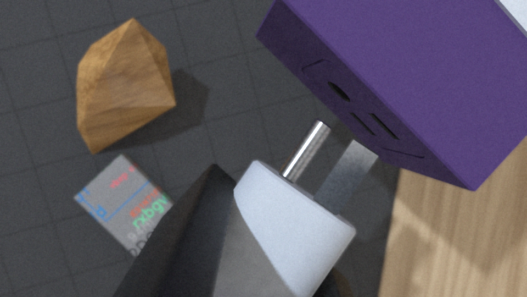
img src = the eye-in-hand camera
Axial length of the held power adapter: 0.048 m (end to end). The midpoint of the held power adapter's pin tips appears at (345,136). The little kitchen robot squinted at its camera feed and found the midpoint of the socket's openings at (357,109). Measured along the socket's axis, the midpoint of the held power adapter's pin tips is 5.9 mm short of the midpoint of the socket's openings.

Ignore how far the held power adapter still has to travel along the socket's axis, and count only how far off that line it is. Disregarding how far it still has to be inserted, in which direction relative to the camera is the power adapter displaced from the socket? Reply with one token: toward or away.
away
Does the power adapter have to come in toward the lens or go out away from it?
in
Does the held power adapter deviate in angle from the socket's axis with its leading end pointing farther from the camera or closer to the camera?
closer
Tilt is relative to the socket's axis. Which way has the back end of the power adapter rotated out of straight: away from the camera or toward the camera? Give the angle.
Away from the camera, 1.9°
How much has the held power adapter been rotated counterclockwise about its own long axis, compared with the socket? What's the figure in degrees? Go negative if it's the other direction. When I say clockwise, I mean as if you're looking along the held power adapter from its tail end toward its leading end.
+18.8
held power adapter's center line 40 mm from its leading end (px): (247,277)
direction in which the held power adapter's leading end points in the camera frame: [0.57, -0.82, -0.01]
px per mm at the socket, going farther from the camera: 1.0
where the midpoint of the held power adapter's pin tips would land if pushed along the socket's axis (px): (362,118)
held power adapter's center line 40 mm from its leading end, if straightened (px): (229,263)
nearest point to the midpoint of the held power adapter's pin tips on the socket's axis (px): (339,128)
